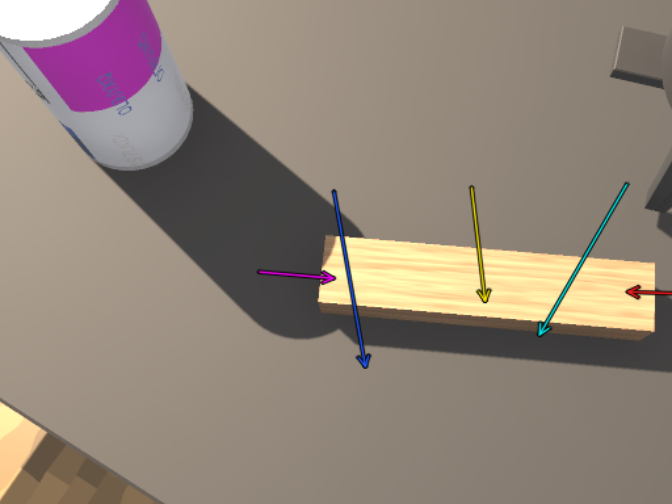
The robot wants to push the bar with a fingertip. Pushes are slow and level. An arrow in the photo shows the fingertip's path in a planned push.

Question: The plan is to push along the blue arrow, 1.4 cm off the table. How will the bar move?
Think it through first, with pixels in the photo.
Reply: The push goes from (334, 191) to (365, 366).
In the photo, it goes mostly down.
The center of mass is at (484, 288).
The push's line passes left of the center of mass.
Pushing down, left of the center of mass, turns it counterclockwise.
Answer: It slides, and turns counterclockwise by about 40° (seen from above).
